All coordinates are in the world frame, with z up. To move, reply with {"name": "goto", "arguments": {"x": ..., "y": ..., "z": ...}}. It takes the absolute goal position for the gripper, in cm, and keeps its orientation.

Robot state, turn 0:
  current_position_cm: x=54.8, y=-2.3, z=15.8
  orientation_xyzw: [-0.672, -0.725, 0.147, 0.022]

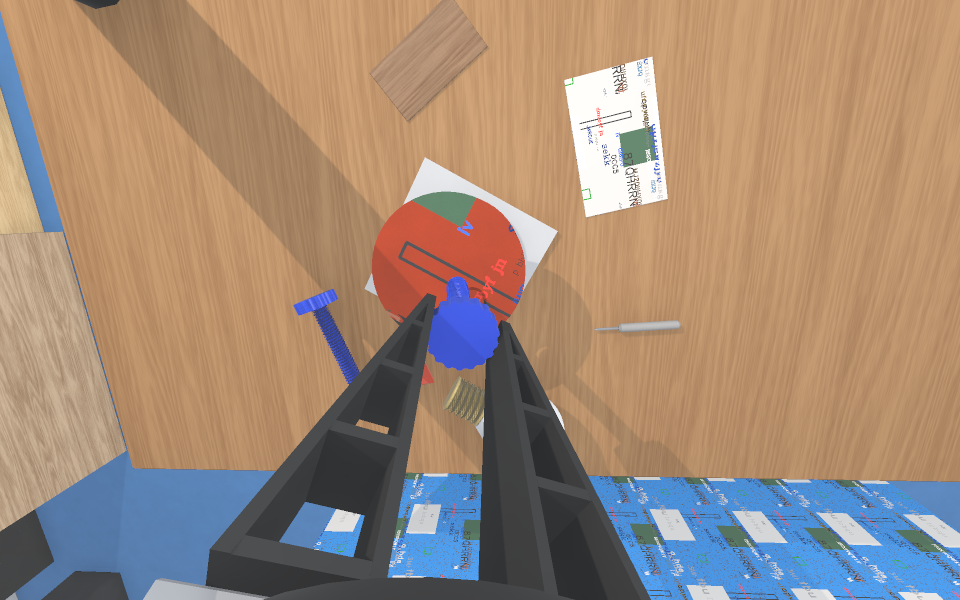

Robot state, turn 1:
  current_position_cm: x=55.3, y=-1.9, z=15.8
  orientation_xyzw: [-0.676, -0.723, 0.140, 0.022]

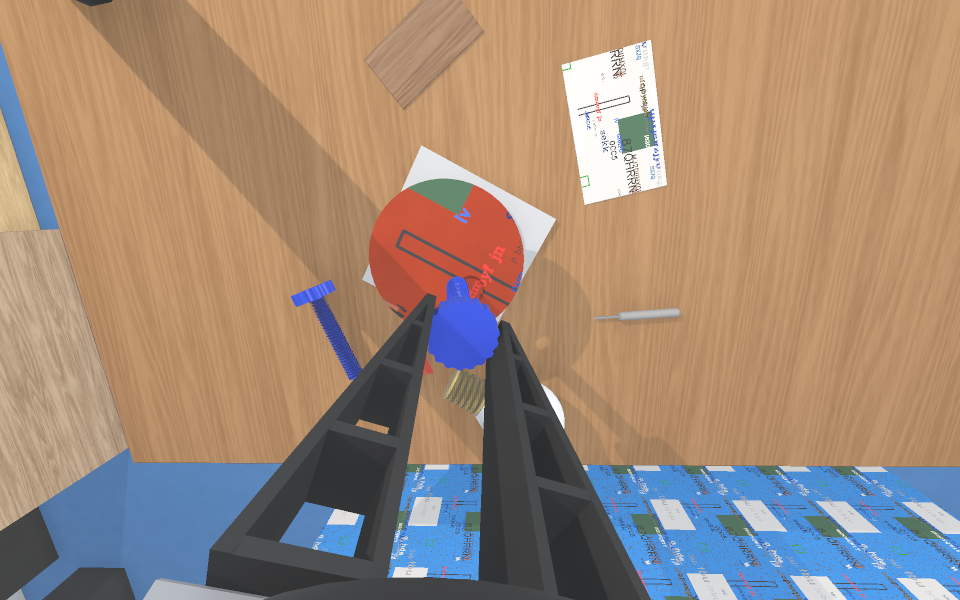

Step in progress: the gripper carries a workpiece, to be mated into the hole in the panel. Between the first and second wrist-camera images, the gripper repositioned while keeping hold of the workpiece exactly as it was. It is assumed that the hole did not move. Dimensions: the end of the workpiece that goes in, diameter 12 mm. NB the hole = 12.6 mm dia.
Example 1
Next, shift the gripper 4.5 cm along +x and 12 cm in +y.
{"name": "goto", "arguments": {"x": 59.8, "y": 10.1, "z": 15.8}}

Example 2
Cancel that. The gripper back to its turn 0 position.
{"name": "goto", "arguments": {"x": 54.8, "y": -2.3, "z": 15.8}}
